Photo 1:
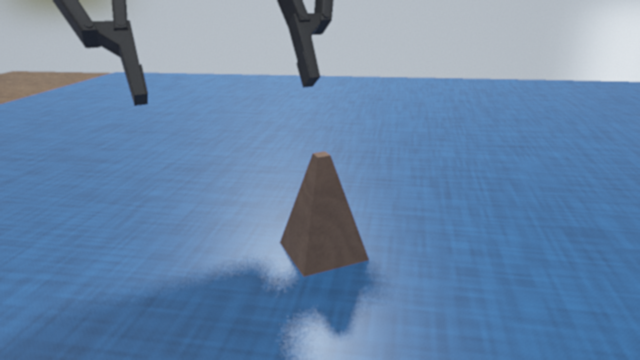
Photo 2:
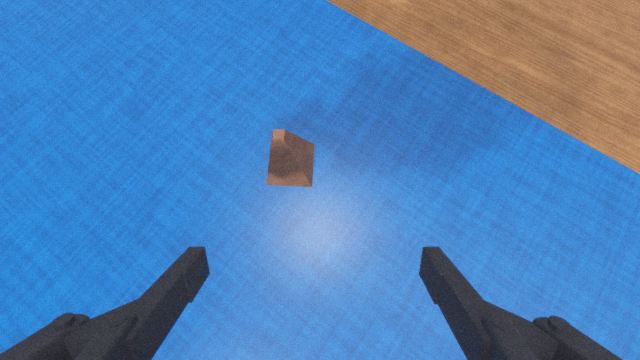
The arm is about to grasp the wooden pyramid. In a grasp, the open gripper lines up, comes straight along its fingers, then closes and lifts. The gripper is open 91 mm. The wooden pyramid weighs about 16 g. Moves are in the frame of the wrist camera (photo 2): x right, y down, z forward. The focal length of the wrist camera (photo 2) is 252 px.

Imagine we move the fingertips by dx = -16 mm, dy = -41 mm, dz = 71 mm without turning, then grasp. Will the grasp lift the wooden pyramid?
Yes

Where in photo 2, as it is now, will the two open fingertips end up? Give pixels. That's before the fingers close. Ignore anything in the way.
[229, 171] and [358, 170]

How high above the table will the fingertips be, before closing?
16 mm

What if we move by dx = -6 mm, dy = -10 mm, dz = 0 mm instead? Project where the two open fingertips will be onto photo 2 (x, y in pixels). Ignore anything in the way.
[194, 236] and [407, 236]
